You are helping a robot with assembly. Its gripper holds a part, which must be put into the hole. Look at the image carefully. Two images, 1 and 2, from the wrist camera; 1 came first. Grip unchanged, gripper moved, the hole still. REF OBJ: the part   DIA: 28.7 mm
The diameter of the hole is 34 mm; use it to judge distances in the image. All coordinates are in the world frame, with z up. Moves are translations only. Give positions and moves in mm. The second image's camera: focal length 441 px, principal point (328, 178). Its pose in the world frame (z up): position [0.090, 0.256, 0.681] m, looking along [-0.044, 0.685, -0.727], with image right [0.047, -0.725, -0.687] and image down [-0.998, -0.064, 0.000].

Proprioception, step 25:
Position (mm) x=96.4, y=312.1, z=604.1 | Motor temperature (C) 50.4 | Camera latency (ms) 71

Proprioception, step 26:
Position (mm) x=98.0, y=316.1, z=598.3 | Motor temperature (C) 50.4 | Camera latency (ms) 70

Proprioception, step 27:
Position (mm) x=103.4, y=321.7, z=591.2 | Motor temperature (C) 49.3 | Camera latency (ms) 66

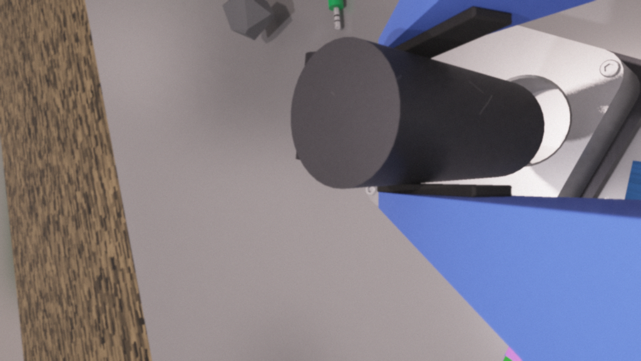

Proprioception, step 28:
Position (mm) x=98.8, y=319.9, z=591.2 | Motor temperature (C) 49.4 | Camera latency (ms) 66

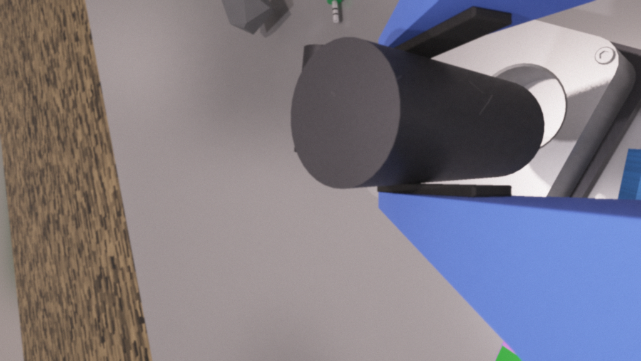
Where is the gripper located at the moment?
x=98.8, y=319.9, z=591.2
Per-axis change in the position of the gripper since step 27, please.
x=-4.6, y=-1.8, z=0.0
